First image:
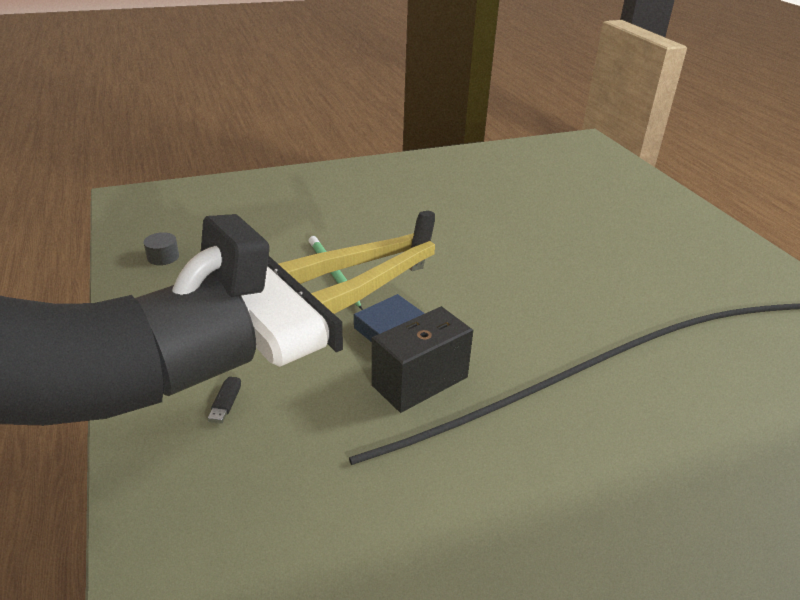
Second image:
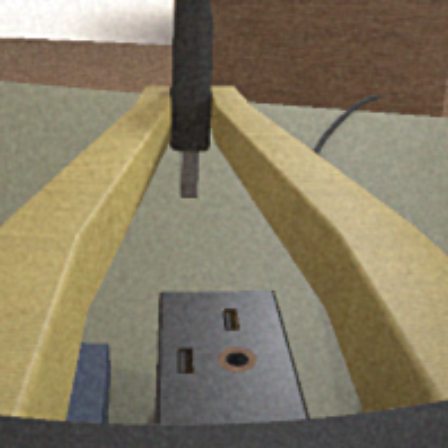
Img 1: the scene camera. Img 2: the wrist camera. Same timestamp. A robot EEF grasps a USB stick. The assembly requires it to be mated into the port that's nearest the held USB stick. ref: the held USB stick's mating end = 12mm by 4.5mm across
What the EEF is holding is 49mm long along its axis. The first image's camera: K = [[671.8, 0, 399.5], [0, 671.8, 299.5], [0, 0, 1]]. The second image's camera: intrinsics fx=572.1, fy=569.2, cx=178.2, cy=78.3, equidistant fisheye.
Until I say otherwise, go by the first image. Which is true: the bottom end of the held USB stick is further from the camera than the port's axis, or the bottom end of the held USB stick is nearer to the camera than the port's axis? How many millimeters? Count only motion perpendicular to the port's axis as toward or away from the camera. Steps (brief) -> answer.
The first image: leading end at (415, 268), port at (412, 325)
The second image: leading end at (188, 191), port at (185, 360)
Let g be the gap along the axis, d the offset away from the first image's camera, and s the offset to the right in the first image
s ≈ 0.1 mm
In the first image it looks 45.6 mm out along the axis: 0.79 g + 0.61 d = 45.6
In the second image it looks 0.1 mm across the axis (right is positive): -0.78 d + 0.62 s = 0.1
Solving: g = 57.8 mm, d = 0.0 mm
=> 0.0 mm
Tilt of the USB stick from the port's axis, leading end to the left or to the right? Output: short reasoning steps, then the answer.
Leading end at (415, 268)
30 mm back along its center line: (422, 235)
If it were straight, that would be at (417, 236)
The difference has a component of 5.0 px to the right
At about 1.28 px/mm, that's 5.0 / 1.28 = 3.9 mm
Its top leans asin(3.9 / 30) = 7° that way, so its leading end points to the left
=> left
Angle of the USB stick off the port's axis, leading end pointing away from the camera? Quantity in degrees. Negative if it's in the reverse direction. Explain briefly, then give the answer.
If it were straight, the USB stick would be seen about 57° from end-on
It's seen about 62° from end-on
Its top leans 62 - 57 = 5° further from the camera, so its leading end points nearer to the camera
=> -5
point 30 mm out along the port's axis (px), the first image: (414, 296)
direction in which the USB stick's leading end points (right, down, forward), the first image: [-0.16, 0.84, 0.51]
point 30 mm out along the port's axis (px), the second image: (186, 281)
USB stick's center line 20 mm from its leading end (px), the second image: (190, 115)
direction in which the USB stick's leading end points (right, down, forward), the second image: [-0.02, 1.00, 0.07]
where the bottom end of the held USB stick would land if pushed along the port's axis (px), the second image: (185, 360)
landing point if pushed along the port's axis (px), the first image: (412, 325)
